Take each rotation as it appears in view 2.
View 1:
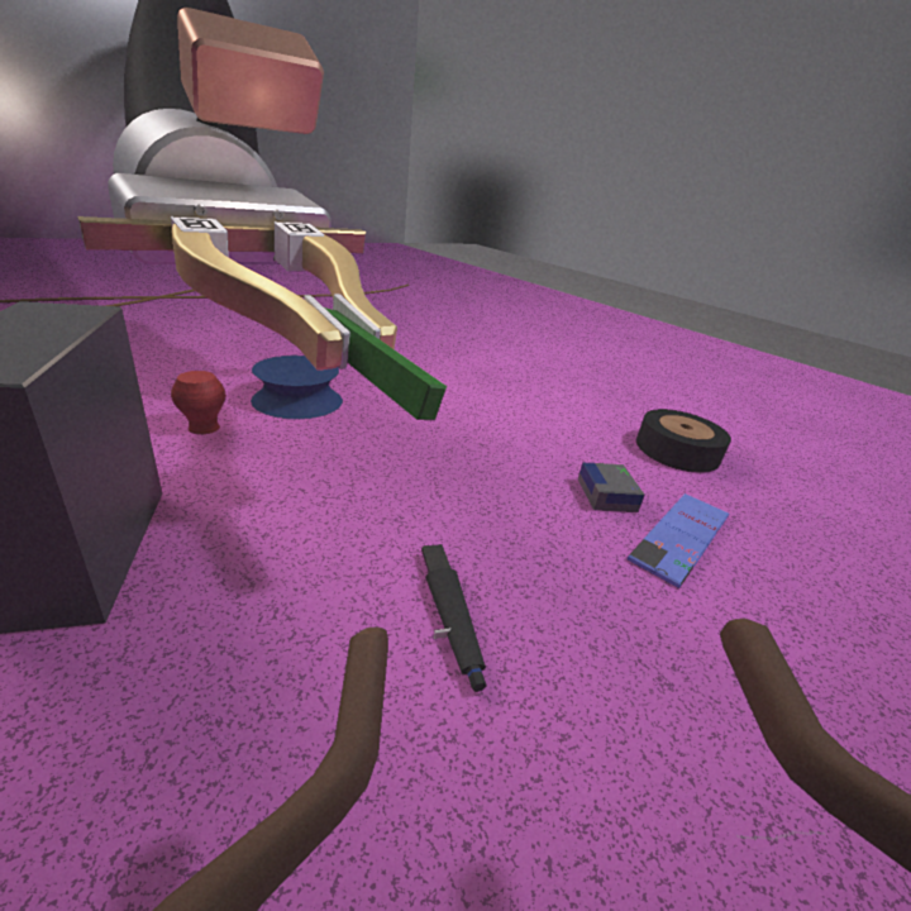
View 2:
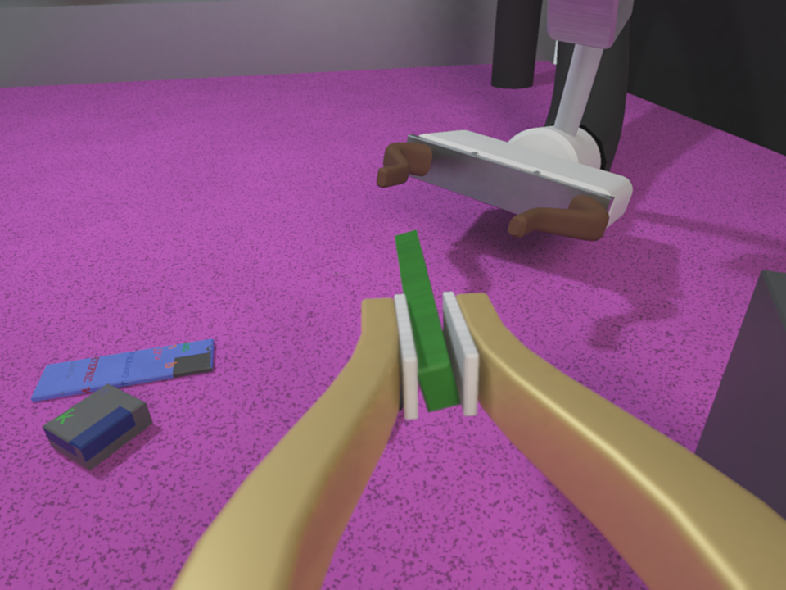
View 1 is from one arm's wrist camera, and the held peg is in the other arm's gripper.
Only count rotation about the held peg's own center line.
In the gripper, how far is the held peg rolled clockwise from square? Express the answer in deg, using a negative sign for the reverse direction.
-13.8
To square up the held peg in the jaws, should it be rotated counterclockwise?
No
